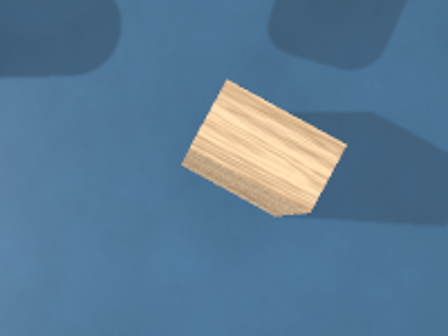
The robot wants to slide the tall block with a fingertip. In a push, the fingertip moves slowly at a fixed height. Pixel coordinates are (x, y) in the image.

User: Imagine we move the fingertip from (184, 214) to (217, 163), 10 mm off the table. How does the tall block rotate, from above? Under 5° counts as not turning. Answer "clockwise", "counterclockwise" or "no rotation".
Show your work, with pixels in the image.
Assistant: In the image, it goes mostly up.
The center of mass is at (253, 156). Projected to the push's height, it's at (244, 163).
The push's line passes left of the center of mass.
Pushing up, left of the center of mass, turns it clockwise.
Answer: clockwise
